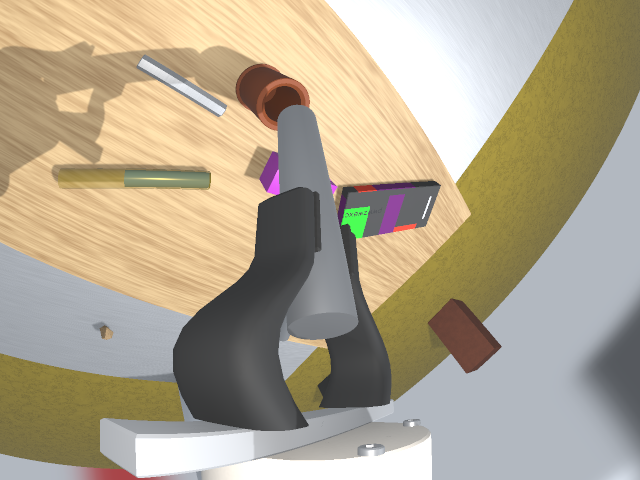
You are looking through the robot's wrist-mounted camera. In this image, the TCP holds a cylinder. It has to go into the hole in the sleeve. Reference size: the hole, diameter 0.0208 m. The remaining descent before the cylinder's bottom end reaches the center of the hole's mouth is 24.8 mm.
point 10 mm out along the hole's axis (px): (290, 109)
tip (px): (296, 121)
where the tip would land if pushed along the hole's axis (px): (280, 108)
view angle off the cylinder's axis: 30 degrees
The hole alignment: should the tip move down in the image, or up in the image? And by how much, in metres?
up, 0.0016 m
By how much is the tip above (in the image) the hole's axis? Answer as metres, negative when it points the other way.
-0.0016
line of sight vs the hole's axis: 23 degrees
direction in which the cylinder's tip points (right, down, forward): [-0.11, -0.78, 0.62]
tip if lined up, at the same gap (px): (300, 117)
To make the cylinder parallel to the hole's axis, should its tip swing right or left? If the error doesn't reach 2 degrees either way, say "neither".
left
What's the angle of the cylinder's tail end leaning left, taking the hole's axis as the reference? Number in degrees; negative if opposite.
17
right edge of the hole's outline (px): (302, 102)
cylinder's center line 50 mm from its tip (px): (306, 194)
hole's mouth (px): (284, 105)
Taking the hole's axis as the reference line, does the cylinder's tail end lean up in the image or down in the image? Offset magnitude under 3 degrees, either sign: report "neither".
down
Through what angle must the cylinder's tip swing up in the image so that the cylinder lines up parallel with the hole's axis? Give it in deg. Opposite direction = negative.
-11
